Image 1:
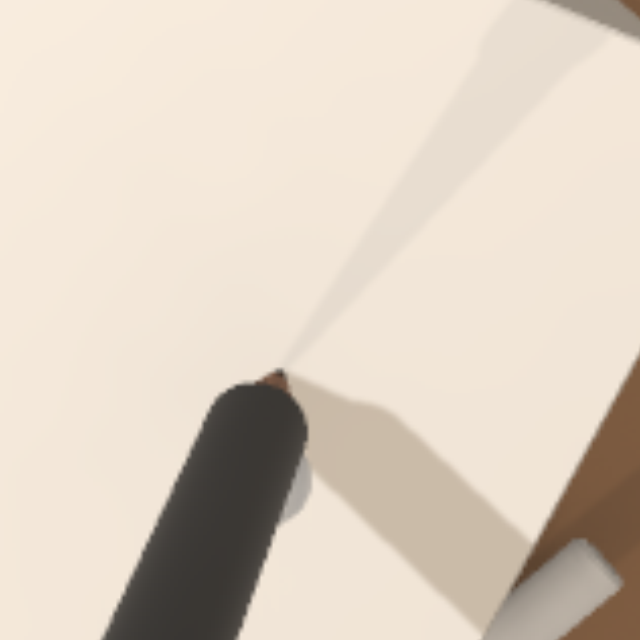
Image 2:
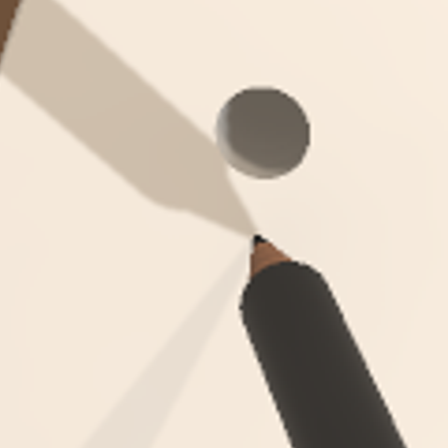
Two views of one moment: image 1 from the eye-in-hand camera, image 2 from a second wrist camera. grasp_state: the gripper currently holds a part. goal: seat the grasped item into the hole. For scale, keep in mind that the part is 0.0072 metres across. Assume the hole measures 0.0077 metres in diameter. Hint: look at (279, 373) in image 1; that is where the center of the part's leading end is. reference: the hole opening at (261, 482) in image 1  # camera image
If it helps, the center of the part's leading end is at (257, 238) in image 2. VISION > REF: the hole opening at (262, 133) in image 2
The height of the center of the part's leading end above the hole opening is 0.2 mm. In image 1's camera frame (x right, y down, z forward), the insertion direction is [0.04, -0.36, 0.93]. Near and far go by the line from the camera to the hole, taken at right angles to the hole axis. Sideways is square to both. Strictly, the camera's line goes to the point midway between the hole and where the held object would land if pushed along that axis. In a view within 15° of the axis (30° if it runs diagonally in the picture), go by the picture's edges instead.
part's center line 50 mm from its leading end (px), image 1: (183, 607)
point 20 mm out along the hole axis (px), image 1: (304, 588)
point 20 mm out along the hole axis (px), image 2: (231, 209)
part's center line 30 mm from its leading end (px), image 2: (321, 385)
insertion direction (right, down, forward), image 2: [0.04, -0.36, 0.93]
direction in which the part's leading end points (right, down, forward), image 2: [-0.23, -0.39, 0.89]
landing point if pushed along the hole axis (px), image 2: (257, 237)
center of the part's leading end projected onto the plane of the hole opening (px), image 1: (279, 372)

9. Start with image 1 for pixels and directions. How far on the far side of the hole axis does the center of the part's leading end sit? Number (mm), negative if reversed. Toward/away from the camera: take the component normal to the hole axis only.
-7.7

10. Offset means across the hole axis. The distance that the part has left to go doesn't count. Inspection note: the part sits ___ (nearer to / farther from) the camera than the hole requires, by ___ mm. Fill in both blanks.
Nearer to, 7.7 mm

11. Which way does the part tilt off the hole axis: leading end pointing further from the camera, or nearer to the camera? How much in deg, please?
further, 9.1 degrees

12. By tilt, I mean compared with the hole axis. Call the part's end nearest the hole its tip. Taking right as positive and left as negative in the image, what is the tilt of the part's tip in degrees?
12.7°

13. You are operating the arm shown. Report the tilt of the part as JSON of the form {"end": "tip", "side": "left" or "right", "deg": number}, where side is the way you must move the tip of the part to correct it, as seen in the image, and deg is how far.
{"end": "tip", "side": "left", "deg": 12.7}
